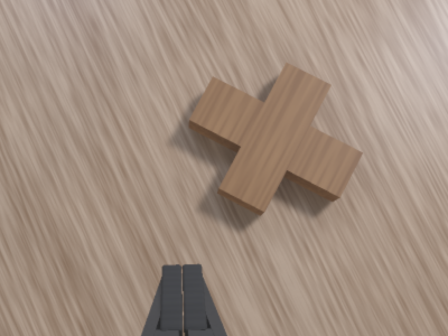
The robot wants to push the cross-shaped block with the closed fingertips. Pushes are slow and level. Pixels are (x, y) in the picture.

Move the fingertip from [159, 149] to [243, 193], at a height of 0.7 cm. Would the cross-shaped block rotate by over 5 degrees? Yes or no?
Yes
